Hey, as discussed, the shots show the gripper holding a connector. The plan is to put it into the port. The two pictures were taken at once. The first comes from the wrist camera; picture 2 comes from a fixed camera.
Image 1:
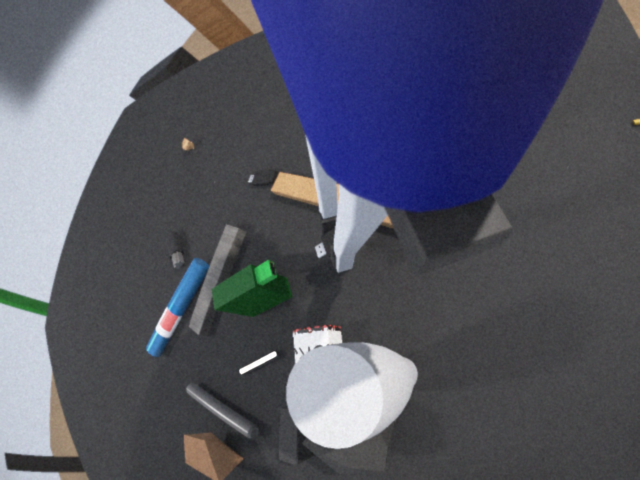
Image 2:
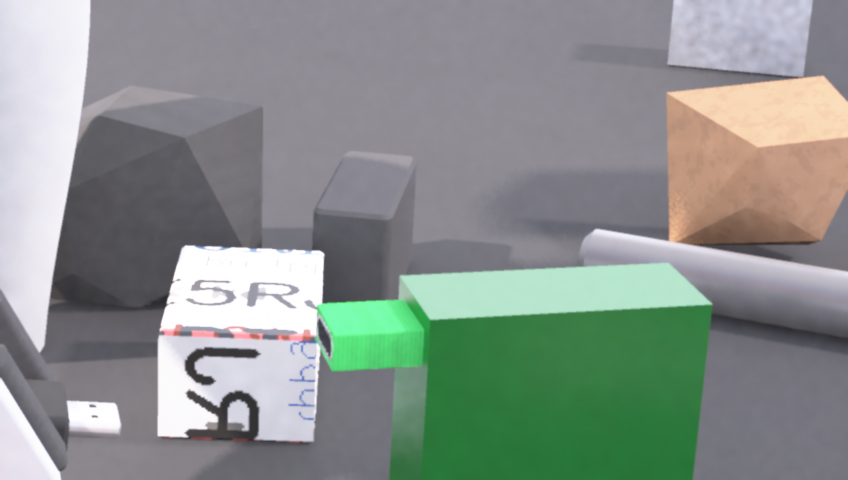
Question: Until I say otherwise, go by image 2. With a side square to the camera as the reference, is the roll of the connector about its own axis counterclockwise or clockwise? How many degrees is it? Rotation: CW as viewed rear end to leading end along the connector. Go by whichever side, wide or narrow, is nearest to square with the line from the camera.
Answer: Clockwise, 23°

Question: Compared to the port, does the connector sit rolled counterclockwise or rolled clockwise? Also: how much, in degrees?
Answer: Counterclockwise, 2°

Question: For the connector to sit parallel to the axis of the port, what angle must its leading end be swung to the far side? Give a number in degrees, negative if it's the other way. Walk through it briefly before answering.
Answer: Leading end at (117, 421)
10 mm back along its center line: (42, 417)
If it were straight, that would be at (42, 426)
The difference has a component of 0.1 px to the near side
At about 0.53 px/mm, that's 0.1 / 0.53 = 0.2 mm
Its rear end leans asin(0.2 / 10) = 1° that way, so its leading end points to the far side
=> -1

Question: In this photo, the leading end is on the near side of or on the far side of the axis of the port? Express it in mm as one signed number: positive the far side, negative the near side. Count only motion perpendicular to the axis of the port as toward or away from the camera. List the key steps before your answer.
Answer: Image 2: leading end at (117, 421), port at (324, 337)
Image 1: leading end at (317, 252), port at (272, 268)
Let g be the gap along the axis, d the offset away from image 2's camera, and s the offset downward in image 2
s ≈ 9.6 mm
In image 2 it looks 28.4 mm out along the axis: 0.98 g + 0.21 d = 28.4
In image 1 it looks 5.5 mm across the axis (down is positive): 0.99 d + 0.13 s = 5.5
Solving: g = 28.1 mm, d = 4.3 mm
=> 4.3

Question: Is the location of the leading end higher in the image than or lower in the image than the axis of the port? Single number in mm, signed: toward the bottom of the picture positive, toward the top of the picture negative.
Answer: 9.6

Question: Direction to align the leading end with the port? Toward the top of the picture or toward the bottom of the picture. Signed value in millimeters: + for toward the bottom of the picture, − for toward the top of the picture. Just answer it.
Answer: -9.6

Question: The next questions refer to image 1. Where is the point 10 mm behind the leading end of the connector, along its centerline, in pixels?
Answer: (329, 244)

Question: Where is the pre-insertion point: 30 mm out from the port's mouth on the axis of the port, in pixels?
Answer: (310, 246)

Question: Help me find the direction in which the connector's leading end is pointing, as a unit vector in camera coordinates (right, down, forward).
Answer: [-0.77, 0.48, 0.43]

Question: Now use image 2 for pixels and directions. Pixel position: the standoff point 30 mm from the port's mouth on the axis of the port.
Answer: (103, 349)

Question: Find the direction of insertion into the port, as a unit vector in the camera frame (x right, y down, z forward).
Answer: [0.96, -0.04, 0.26]

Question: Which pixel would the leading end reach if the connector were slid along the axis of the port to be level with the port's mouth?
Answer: (322, 407)

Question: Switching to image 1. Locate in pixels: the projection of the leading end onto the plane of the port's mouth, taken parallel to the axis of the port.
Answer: (282, 272)
